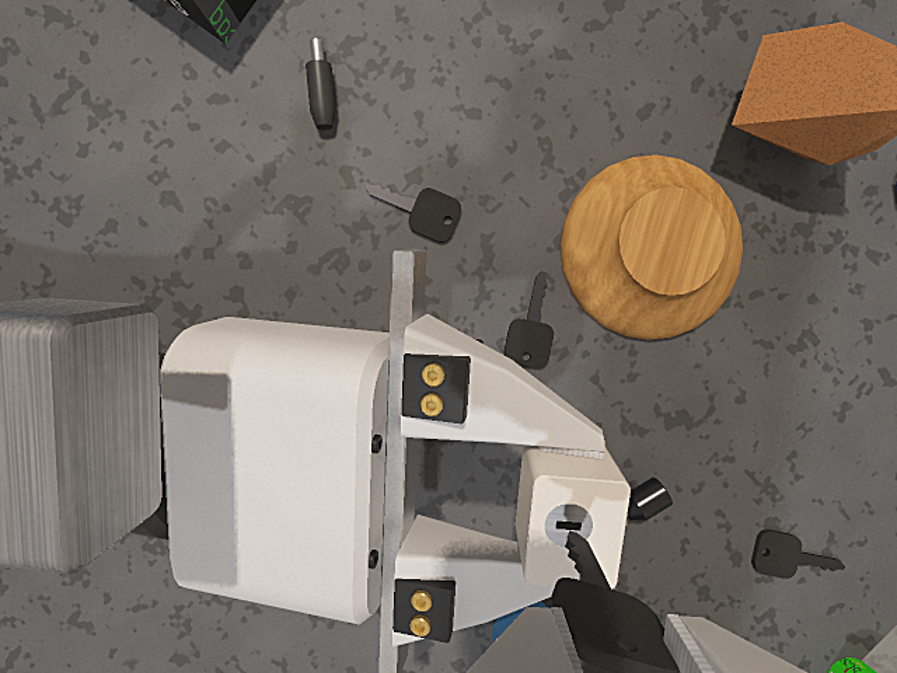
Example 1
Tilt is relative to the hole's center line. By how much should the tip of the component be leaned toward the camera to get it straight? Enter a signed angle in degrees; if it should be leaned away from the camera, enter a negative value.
3°

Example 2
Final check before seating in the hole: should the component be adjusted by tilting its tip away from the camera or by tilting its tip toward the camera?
It should be adjusted by tilting its tip 3° toward the camera.

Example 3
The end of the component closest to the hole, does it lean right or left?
It leans left.

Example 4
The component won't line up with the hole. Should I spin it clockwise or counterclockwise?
Spin it 13° counterclockwise.

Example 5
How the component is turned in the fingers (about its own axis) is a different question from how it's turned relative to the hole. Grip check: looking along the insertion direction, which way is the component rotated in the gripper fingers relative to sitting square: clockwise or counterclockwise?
Clockwise

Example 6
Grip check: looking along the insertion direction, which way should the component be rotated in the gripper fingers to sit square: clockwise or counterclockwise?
Counterclockwise

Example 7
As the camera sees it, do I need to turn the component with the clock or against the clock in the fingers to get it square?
against
